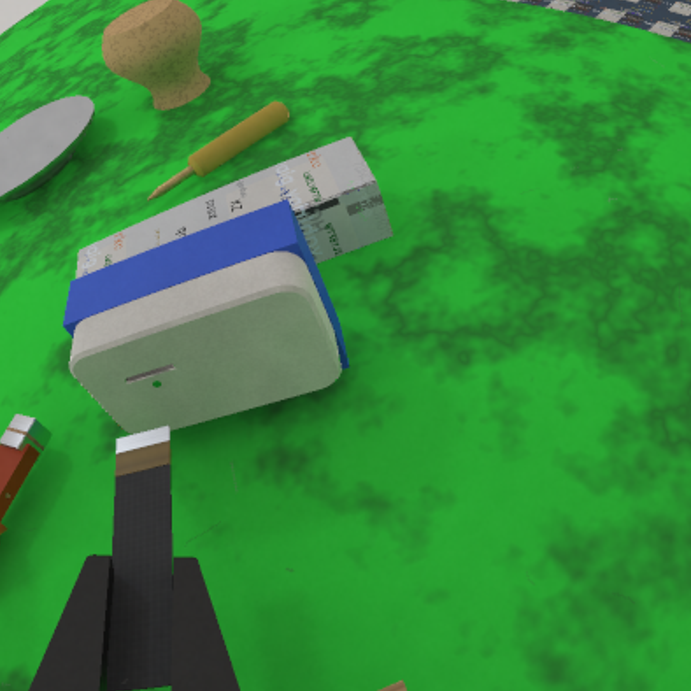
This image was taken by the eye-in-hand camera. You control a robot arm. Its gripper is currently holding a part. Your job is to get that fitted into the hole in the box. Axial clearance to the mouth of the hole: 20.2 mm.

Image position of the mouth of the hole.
(149, 374)
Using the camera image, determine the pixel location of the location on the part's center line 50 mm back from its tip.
(140, 663)
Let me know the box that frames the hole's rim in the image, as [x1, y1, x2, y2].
[125, 364, 174, 382]
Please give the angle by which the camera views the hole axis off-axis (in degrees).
50°
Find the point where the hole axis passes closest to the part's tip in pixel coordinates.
(146, 446)
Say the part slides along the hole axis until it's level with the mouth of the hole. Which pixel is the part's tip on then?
(146, 360)
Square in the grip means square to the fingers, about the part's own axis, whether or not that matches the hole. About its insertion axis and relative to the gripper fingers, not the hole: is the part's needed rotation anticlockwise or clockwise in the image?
clockwise
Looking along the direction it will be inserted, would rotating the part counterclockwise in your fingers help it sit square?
No
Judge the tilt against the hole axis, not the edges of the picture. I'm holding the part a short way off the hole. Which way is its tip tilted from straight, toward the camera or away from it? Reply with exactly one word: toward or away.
away
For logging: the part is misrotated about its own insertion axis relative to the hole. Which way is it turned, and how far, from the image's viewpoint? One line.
clockwise 6 degrees
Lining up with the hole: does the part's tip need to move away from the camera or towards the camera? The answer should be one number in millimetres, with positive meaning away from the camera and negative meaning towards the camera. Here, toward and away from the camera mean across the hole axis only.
4.8
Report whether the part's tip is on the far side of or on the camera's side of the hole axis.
camera's side
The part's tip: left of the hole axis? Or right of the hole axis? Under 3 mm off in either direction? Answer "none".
none
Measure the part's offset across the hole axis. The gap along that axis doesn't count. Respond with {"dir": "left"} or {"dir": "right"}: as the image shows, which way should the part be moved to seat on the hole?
{"dir": "right"}
